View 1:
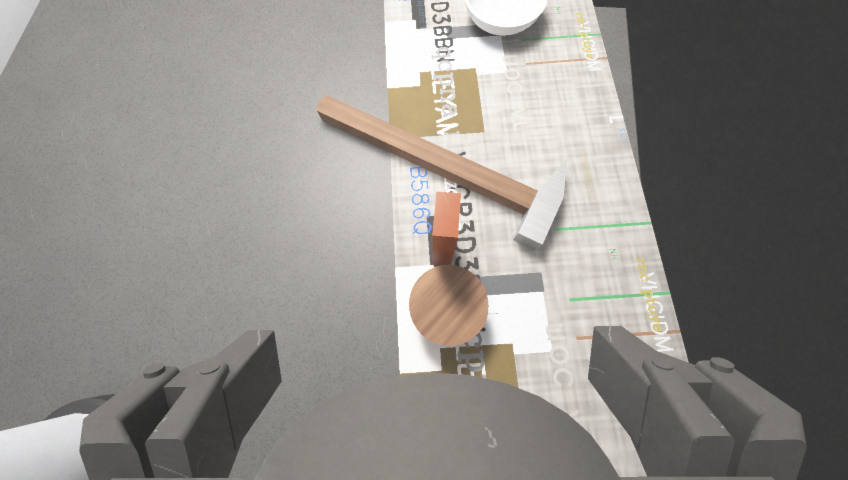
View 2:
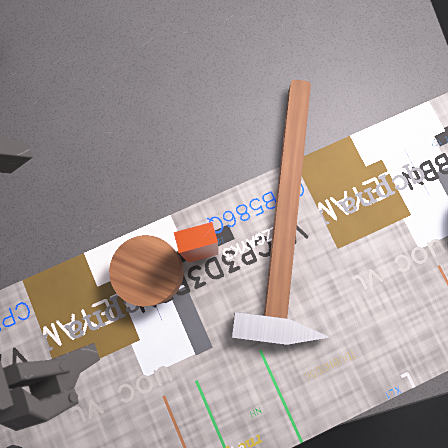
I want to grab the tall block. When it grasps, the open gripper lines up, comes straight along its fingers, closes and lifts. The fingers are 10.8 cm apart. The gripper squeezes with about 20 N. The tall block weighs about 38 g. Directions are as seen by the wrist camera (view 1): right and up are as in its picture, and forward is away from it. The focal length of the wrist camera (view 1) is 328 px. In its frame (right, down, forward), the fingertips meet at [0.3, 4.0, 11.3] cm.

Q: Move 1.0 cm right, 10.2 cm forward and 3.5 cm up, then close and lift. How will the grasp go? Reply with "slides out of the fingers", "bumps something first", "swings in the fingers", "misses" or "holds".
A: holds

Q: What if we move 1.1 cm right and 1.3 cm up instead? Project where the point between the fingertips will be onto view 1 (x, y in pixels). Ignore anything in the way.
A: [464, 316]

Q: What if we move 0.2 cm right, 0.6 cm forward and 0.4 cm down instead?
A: [436, 361]
